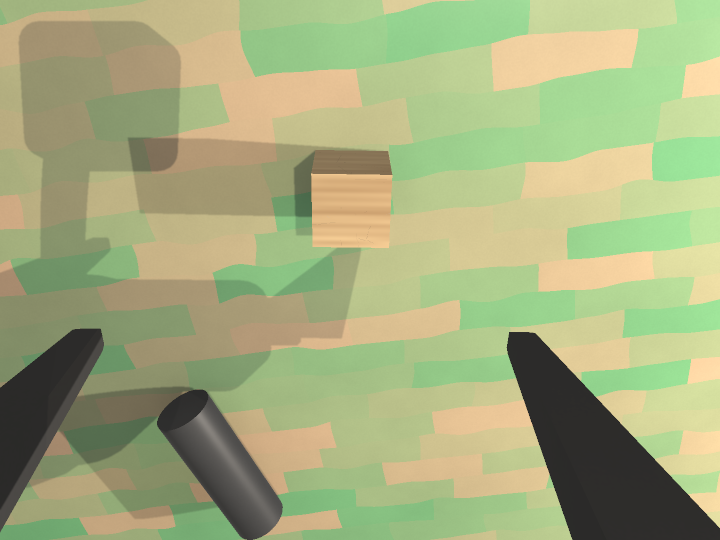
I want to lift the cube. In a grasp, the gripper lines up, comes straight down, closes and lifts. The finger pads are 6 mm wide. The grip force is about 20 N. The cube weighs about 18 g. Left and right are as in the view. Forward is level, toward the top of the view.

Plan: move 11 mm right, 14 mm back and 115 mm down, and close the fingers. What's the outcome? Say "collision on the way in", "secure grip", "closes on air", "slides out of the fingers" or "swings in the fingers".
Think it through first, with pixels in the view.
Open fingertips: (236, 207) and (468, 210)
Their height above the table: 20 mm
Way in: clear.
The fingers overlap it by 11 mm from their tips.
Width at the pads: 30 mm
Once gripped, the pads press on it head-on.
Weight: about 18 g
Center of mass: (351, 197), 3 mm horizontally from the middle of where it's gripped
The pads can hold that.
Answer: secure grip

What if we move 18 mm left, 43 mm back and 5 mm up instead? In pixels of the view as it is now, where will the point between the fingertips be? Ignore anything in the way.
(242, 486)

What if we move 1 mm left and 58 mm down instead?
(314, 236)

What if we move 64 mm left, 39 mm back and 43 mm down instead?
(124, 362)

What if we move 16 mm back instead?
(309, 392)
